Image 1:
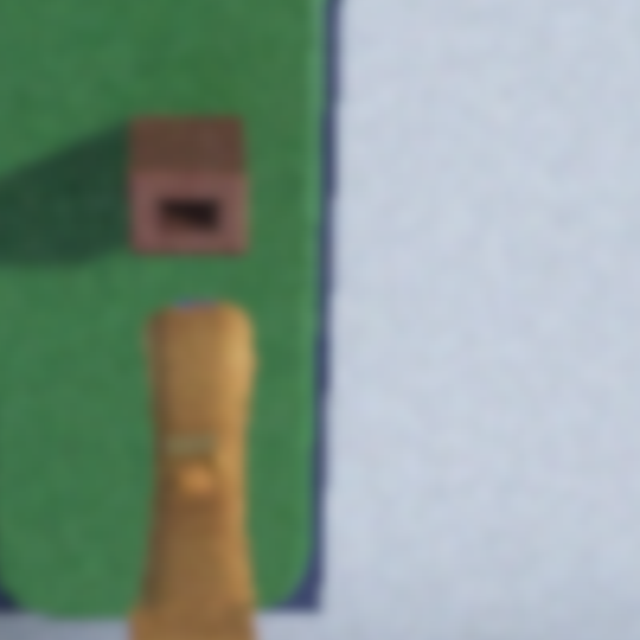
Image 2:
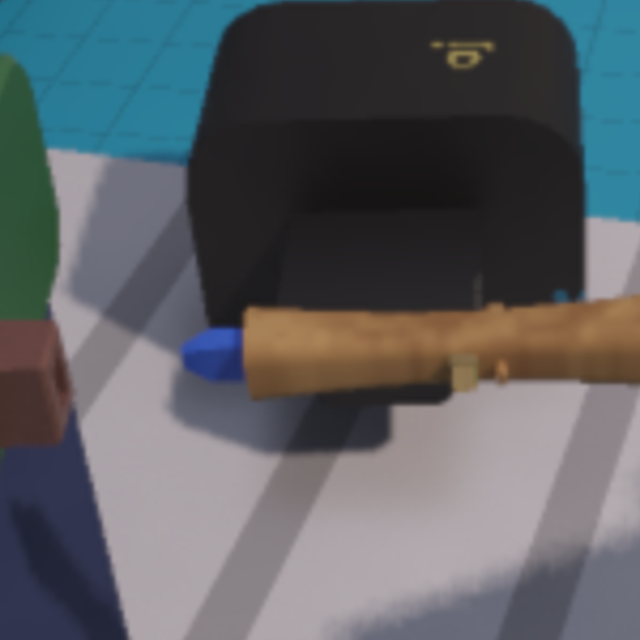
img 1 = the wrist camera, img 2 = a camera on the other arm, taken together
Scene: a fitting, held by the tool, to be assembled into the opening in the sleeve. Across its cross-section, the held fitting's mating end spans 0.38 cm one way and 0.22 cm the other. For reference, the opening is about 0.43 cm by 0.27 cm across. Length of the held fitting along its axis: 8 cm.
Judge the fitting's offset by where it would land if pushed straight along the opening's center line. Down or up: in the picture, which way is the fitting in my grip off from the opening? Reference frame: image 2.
up
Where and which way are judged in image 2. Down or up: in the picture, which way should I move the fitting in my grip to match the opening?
down
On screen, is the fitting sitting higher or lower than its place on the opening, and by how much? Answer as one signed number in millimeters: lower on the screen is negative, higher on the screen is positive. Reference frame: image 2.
+1.6 mm
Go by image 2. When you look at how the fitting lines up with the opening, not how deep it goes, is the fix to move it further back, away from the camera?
No
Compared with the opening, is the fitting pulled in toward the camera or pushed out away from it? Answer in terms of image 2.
Pushed out
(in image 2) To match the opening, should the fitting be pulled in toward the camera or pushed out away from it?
Pulled in
